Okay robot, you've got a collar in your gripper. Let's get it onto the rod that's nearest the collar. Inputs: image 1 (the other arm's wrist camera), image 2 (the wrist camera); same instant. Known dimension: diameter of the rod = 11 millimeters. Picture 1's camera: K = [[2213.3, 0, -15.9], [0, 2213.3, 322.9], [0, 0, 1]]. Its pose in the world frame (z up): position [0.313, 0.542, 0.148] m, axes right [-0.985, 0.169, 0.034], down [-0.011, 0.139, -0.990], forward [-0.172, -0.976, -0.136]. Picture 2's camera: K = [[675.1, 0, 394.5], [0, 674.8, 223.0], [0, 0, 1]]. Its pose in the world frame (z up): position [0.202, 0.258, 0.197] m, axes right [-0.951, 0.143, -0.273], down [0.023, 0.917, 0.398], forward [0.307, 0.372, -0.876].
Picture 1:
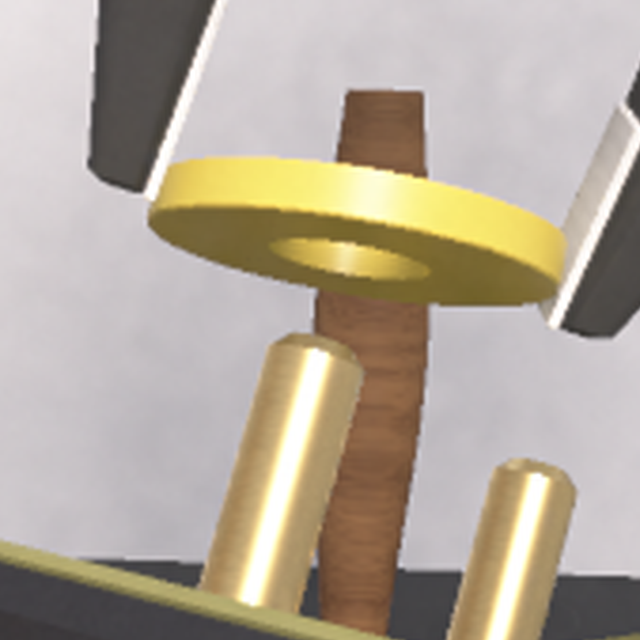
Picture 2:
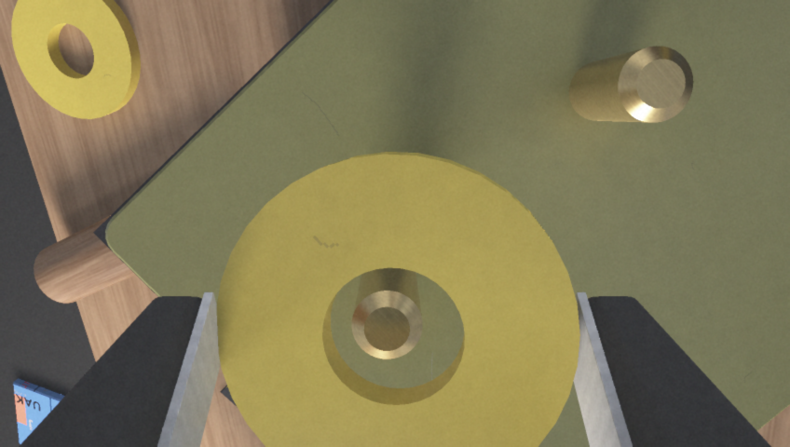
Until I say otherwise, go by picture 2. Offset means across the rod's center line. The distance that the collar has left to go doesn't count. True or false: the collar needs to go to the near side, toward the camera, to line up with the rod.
False
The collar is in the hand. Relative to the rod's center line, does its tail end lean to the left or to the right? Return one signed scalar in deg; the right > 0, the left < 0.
-6
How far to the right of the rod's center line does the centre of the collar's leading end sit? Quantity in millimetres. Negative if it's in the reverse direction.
1.4
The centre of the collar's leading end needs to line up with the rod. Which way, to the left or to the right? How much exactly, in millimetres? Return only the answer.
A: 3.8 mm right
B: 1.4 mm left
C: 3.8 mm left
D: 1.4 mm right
B
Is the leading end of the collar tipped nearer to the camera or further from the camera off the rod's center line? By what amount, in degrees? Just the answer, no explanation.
0 degrees
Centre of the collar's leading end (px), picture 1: (349, 259)
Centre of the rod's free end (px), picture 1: (320, 342)
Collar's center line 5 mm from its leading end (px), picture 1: (356, 216)
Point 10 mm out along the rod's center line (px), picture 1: (344, 256)
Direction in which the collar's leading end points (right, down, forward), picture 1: [-0.19, 0.97, -0.13]
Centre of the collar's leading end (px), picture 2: (396, 324)
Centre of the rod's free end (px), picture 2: (386, 329)
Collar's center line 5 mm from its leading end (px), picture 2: (393, 336)
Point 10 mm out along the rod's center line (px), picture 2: (386, 352)
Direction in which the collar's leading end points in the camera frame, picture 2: [0.10, -0.17, 0.98]
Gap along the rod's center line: 10.8 mm
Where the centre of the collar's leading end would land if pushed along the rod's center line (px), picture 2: (396, 302)
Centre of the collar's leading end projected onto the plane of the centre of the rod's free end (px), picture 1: (323, 350)
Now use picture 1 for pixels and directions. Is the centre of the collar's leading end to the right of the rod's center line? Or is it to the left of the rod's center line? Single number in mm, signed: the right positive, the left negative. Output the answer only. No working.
0.6
